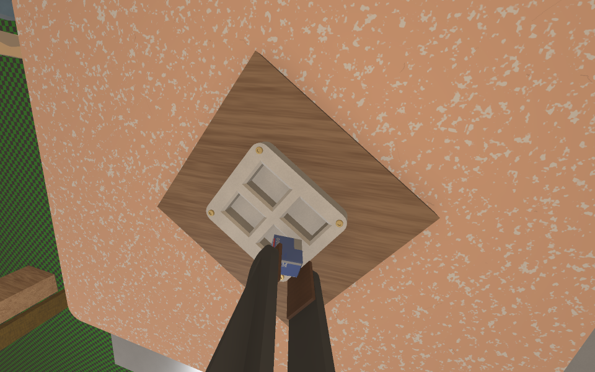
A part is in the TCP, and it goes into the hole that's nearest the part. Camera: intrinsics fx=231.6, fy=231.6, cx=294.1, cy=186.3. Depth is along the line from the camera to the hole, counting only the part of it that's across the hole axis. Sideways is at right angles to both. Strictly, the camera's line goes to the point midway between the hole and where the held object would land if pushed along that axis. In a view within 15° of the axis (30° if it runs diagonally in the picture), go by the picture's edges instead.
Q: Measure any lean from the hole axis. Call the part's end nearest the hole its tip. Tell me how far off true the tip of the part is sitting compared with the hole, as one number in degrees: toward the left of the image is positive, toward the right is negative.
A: 18°
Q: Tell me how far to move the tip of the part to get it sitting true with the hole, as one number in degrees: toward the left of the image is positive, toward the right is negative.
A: -18°
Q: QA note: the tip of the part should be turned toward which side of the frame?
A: Right
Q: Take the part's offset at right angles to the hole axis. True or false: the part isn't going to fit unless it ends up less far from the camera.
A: False
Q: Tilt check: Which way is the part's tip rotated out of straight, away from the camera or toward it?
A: The tip is rotated 4° toward the camera.
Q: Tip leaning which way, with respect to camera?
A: Toward the camera.
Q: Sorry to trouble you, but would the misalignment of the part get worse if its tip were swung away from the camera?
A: No
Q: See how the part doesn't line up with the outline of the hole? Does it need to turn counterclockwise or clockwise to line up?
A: clockwise
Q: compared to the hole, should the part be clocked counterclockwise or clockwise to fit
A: clockwise
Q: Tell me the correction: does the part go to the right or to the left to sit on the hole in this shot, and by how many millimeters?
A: To the left, 3 millimeters
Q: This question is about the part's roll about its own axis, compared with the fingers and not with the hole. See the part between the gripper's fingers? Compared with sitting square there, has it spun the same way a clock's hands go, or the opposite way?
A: It has spun the opposite way to a clock's hands, by 24°.
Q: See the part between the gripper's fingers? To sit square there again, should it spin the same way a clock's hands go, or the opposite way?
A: It should spin the same way as a clock's hands, by 24°.
